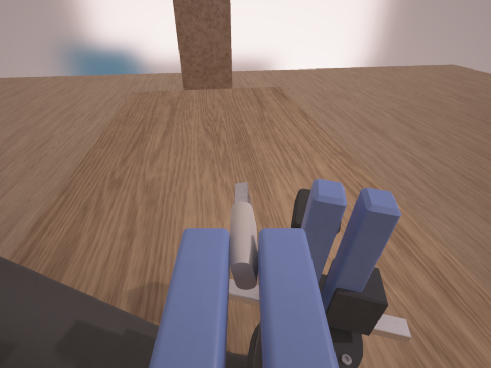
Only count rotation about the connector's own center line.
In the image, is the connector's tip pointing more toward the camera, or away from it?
away

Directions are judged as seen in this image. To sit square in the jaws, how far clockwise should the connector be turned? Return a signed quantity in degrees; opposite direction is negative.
11

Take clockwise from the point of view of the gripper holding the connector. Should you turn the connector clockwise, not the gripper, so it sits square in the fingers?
yes

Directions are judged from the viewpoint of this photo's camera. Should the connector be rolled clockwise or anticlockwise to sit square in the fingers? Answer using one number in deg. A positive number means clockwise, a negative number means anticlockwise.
11

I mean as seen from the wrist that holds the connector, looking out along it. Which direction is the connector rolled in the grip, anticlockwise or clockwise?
anticlockwise
